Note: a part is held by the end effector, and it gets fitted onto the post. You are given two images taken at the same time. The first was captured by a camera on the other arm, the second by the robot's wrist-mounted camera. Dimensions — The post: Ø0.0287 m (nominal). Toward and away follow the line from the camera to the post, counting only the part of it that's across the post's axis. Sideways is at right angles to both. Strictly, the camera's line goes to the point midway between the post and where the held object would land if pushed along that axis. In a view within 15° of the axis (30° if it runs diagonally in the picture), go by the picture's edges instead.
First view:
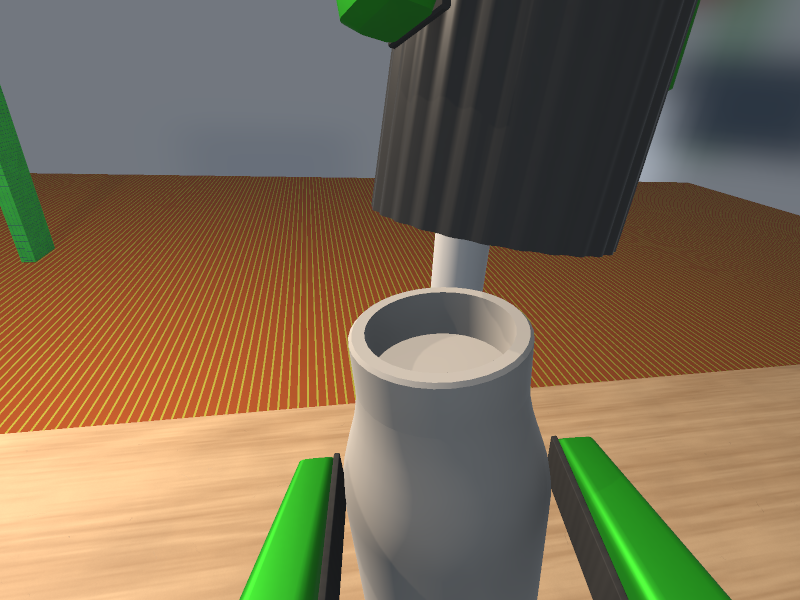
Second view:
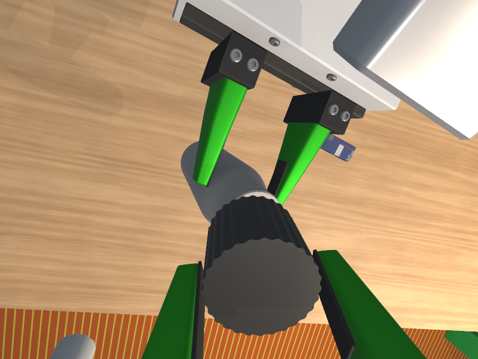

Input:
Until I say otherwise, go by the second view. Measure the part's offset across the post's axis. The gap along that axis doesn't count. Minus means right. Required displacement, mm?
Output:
-4.6 mm
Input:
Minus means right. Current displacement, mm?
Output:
4.6 mm
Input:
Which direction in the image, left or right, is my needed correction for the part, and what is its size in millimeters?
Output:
Right, 4.6 mm
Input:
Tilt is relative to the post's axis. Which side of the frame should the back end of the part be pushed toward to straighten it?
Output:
Right
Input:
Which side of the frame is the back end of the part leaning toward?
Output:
Left
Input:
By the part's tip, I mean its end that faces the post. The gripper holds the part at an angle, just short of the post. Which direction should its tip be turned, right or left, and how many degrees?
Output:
Left, 13.6 degrees
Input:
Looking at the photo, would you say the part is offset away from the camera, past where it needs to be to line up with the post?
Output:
No
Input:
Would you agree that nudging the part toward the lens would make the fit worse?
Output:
Yes
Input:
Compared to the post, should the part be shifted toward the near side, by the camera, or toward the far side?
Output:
Toward the far side, 6.1 mm.
